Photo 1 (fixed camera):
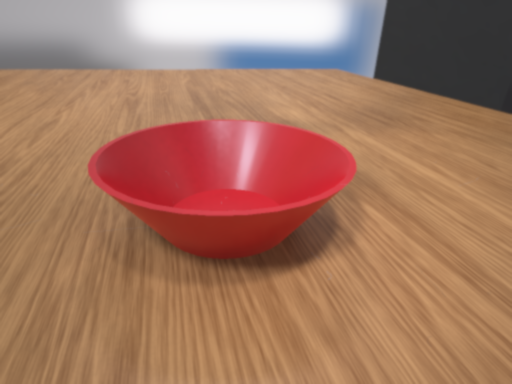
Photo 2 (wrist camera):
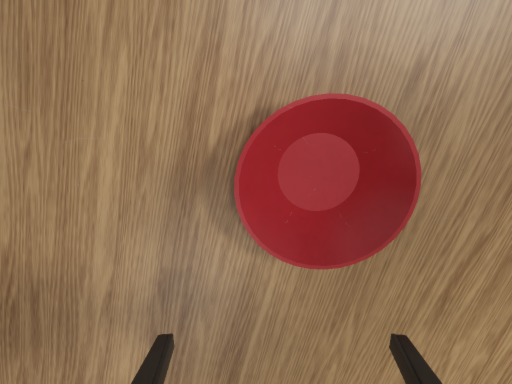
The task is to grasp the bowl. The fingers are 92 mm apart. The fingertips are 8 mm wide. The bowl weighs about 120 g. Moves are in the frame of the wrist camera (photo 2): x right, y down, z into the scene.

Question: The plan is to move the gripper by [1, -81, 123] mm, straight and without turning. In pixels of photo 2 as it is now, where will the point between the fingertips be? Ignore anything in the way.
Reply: [271, 168]

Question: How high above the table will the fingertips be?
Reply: 33 mm

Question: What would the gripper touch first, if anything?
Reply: Nothing

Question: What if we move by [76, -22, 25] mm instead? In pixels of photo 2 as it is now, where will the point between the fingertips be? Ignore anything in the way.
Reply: [430, 275]

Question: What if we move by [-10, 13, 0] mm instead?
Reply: [259, 369]

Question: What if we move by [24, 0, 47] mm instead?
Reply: [318, 305]

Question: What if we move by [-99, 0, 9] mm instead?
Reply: [62, 331]
